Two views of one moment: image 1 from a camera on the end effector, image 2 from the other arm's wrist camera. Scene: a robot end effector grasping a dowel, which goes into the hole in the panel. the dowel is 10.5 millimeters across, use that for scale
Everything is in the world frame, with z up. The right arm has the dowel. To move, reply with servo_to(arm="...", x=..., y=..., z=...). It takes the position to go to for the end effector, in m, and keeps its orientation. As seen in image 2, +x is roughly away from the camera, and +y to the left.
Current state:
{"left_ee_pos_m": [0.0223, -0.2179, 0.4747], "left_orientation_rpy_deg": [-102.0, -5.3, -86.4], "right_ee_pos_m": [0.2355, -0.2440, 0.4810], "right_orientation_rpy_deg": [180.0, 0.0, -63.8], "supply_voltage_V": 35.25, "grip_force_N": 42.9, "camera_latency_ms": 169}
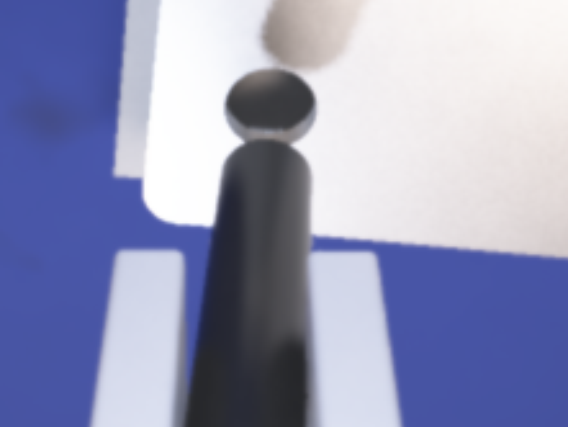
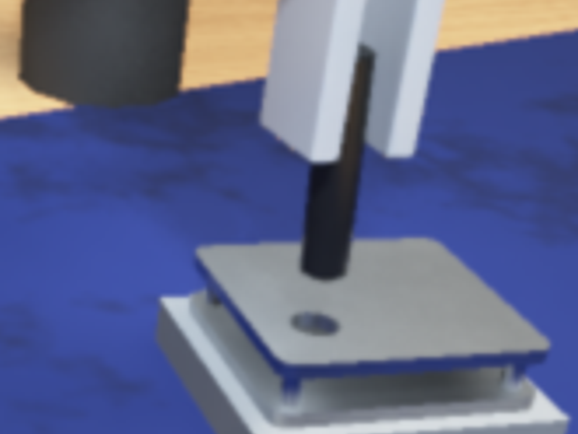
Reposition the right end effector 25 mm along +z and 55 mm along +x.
servo_to(arm="right", x=0.2905, y=-0.2440, z=0.5060)
